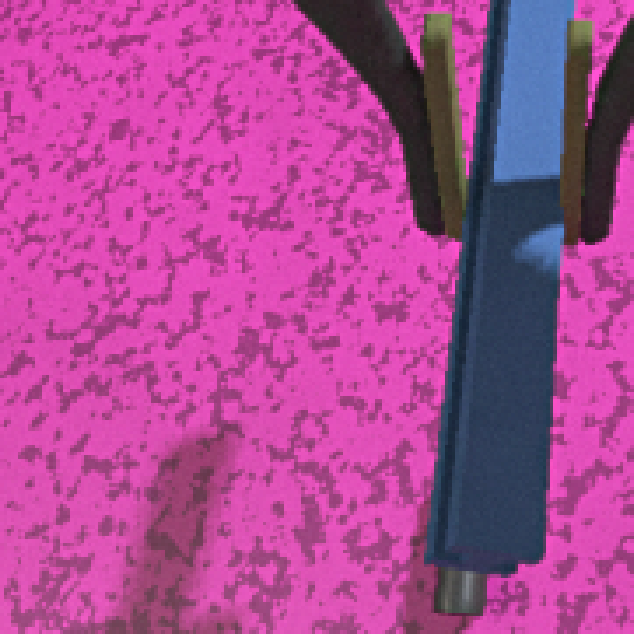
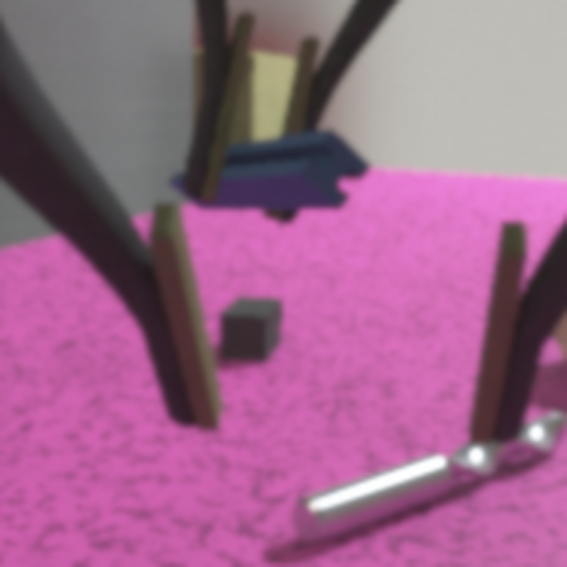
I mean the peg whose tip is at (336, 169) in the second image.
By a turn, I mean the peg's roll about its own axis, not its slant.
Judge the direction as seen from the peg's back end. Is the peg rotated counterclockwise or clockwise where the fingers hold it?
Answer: Counterclockwise

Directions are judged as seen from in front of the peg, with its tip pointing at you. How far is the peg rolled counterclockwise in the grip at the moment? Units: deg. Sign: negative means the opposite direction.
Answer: -25
